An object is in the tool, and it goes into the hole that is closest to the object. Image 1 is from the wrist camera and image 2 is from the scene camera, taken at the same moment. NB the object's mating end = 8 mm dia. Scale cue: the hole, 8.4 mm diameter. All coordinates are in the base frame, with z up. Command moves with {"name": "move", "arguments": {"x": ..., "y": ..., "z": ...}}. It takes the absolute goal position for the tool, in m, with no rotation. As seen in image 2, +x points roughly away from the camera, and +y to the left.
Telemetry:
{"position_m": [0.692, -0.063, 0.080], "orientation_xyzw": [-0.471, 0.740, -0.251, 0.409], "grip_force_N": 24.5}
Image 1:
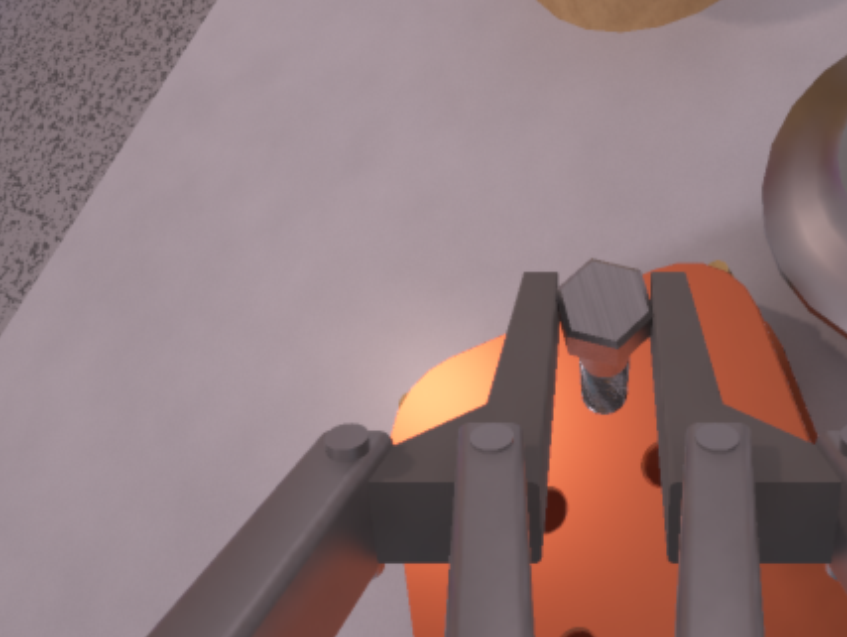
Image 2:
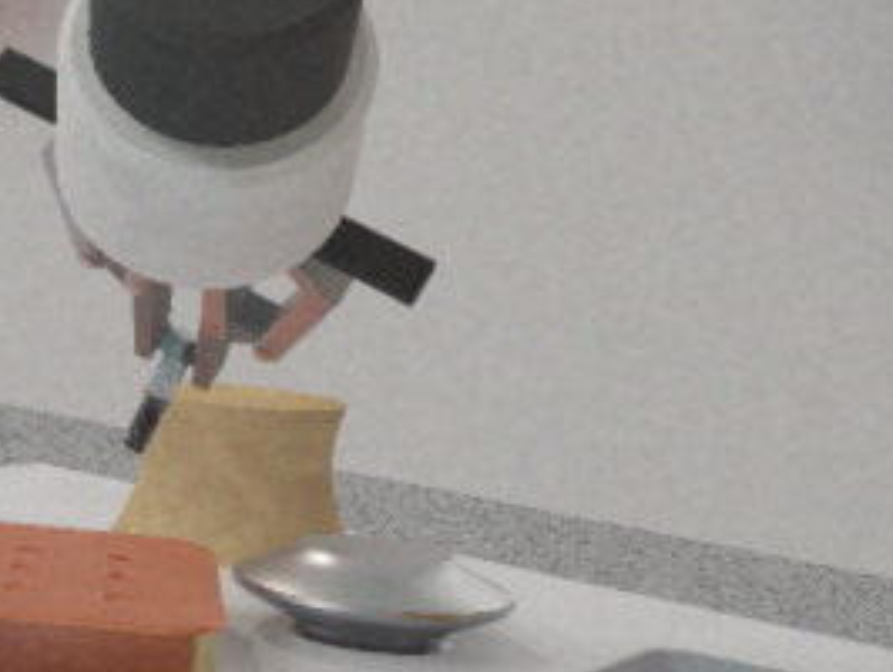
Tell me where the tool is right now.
[0.692, -0.063, 0.080]

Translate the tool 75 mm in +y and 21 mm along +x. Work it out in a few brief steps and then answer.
Now at [0.692, -0.063, 0.080]
Move by [0.021, 0.075, 0.000]
x: 0.692 + 0.021 = 0.713
y: -0.063 + 0.075 = 0.012
z: 0.080 + 0.000 = 0.080
=> {"name": "move", "arguments": {"x": 0.713, "y": 0.012, "z": 0.080}}

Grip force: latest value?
24.5 N
